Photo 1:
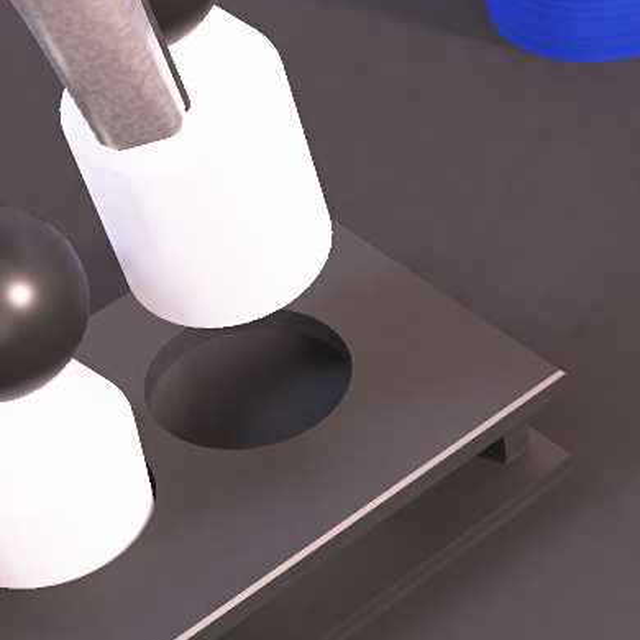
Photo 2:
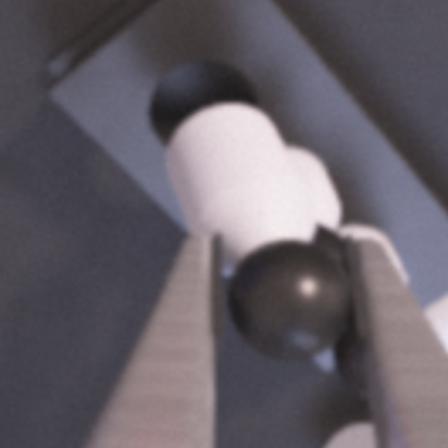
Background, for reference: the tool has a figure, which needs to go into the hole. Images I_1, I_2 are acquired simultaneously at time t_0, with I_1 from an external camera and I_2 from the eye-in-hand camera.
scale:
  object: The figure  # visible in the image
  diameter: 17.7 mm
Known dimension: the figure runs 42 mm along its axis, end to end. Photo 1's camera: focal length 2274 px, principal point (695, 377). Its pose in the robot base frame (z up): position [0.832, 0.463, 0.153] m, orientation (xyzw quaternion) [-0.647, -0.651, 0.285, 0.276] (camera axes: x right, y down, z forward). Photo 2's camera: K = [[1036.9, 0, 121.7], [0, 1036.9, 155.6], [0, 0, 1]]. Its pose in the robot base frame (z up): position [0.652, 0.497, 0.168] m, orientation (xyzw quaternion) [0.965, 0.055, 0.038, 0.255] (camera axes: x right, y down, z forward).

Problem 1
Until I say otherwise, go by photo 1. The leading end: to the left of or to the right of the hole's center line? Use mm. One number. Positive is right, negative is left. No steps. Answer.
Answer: 0.5

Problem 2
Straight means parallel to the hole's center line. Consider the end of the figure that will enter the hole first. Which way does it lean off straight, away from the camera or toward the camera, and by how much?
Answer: Away from the camera, 7°

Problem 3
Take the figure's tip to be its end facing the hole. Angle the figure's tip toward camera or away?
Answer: toward

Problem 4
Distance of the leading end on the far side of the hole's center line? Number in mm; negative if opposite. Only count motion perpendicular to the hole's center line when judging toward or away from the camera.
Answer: -1.0

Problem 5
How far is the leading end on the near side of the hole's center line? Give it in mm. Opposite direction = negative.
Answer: 1.0

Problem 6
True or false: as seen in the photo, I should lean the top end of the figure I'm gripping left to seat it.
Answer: False

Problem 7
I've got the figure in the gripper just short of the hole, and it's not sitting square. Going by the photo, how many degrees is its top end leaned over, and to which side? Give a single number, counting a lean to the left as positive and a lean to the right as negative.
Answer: 6°

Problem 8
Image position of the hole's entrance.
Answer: (248, 376)

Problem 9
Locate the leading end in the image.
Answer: (230, 251)

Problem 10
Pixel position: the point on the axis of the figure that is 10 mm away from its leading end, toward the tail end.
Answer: (200, 170)

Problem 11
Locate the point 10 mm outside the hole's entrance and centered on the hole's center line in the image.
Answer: (231, 292)

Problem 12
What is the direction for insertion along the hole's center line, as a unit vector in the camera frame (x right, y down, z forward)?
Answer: [0.01, 0.73, 0.69]

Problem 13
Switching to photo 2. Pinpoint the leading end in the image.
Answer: (220, 152)

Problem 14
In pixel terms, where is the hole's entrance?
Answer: (203, 110)

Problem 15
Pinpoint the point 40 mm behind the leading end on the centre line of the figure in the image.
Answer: (304, 332)

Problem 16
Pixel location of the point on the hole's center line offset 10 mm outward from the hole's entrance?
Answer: (210, 139)

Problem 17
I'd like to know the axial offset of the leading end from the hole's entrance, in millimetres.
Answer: 15.4 mm

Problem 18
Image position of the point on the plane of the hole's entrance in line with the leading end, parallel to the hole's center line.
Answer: (209, 106)

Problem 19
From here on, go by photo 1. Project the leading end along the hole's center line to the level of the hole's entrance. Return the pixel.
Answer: (255, 383)

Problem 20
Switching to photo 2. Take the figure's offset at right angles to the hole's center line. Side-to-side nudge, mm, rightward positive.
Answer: -1.1 mm

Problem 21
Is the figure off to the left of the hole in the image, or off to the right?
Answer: It's off to the right.
